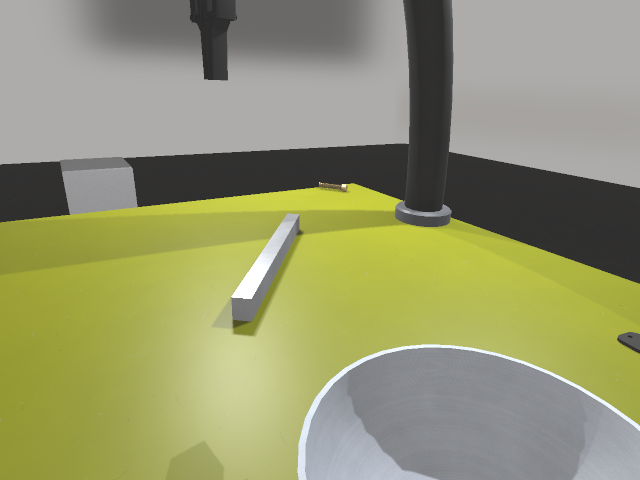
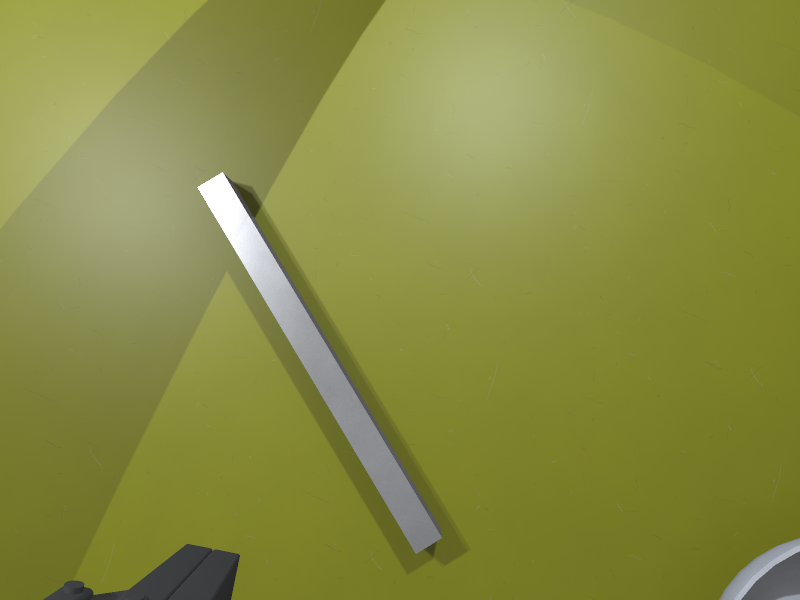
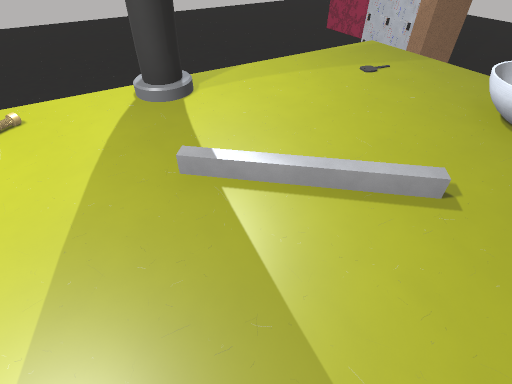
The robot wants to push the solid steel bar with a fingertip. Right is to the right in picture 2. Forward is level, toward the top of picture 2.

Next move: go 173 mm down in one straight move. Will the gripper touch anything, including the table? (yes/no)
no
